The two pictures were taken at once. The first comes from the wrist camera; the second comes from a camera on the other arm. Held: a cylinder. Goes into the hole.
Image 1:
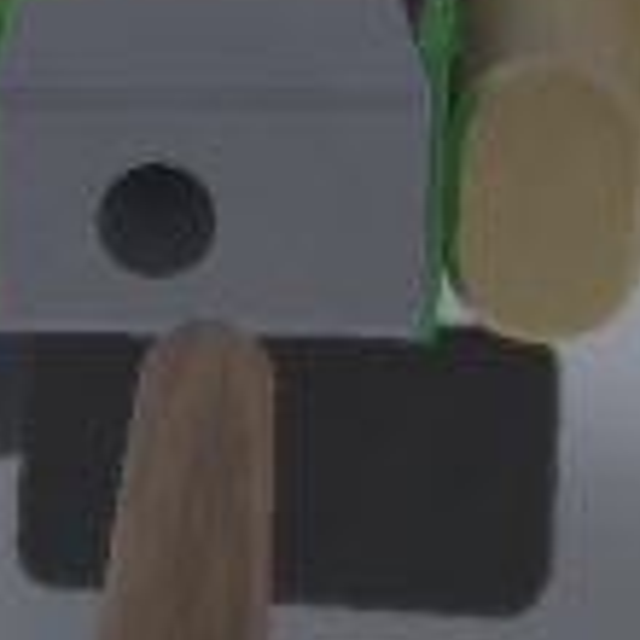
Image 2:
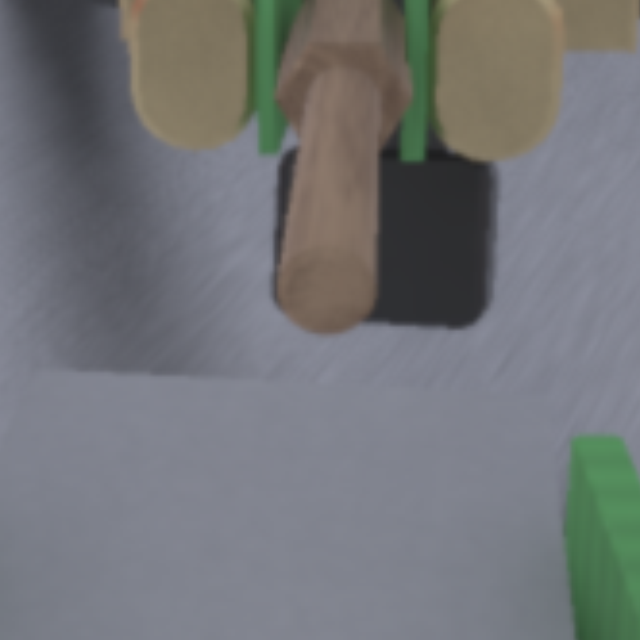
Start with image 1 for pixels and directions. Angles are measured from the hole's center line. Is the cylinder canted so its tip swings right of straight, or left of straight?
Right
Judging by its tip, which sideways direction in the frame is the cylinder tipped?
Right
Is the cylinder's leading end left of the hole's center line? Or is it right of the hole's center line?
Right
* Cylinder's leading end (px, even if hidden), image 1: (207, 378)
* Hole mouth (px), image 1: (156, 221)
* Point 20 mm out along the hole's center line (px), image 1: (150, 330)
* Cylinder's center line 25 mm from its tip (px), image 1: (188, 580)
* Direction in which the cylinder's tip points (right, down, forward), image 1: [0.13, -0.32, 0.94]
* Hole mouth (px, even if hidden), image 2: (236, 493)
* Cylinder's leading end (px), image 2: (325, 294)
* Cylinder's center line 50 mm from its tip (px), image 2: (343, 88)
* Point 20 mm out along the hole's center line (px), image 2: (271, 337)
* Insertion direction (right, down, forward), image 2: [-0.17, 0.35, -0.92]
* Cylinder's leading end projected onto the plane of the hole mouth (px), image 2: (292, 496)
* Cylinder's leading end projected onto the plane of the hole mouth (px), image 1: (207, 222)
